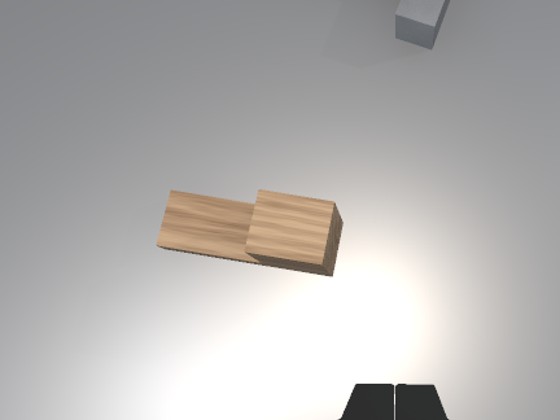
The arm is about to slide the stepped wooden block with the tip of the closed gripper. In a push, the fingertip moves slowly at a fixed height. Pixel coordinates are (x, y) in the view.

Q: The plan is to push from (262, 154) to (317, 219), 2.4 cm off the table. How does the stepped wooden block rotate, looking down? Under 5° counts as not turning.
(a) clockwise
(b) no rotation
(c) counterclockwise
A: a
